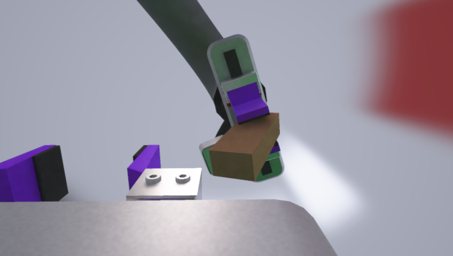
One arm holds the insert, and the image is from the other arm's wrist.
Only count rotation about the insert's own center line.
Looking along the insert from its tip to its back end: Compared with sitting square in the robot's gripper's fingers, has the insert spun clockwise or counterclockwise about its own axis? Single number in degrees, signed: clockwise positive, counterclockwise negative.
12
